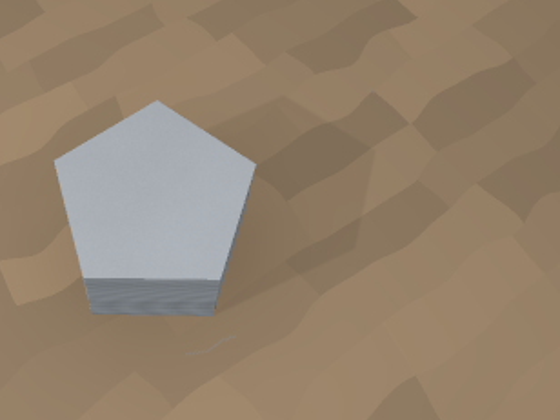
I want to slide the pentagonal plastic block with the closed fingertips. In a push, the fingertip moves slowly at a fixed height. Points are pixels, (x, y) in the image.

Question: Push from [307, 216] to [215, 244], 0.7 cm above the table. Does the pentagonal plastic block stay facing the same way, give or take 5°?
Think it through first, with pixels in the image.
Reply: In the image, it goes mostly left.
The center of mass is at [154, 215]. Projected to the push's height, it's at [154, 228].
The push's line passes below the center of mass.
Pushing left, below the center of mass, turns it clockwise.
Answer: No
